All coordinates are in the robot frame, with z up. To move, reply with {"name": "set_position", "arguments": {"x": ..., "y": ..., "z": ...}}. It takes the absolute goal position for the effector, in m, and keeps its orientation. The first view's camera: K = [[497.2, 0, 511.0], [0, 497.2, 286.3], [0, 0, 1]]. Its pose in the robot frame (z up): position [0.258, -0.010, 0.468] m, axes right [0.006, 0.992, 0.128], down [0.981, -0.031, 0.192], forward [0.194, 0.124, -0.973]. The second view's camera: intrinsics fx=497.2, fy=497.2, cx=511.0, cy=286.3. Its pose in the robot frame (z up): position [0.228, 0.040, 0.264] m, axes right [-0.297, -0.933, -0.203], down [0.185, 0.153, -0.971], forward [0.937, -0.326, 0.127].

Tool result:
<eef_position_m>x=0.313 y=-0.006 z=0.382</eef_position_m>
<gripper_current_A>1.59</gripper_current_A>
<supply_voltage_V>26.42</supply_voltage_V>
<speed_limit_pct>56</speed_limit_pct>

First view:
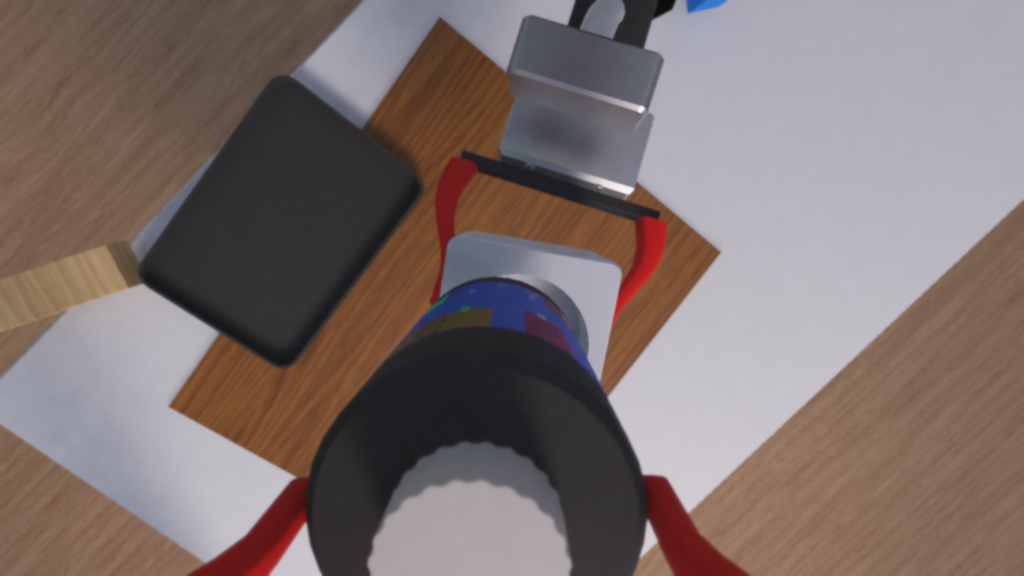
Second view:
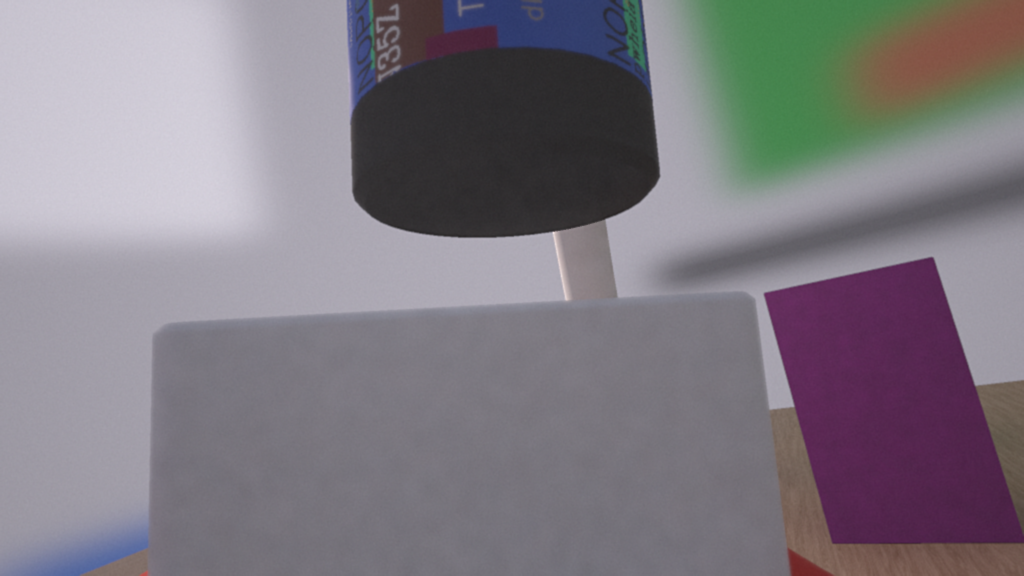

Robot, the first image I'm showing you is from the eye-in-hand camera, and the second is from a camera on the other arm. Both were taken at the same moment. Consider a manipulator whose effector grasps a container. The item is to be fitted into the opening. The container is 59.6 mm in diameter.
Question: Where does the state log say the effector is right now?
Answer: x=0.313 y=-0.006 z=0.382
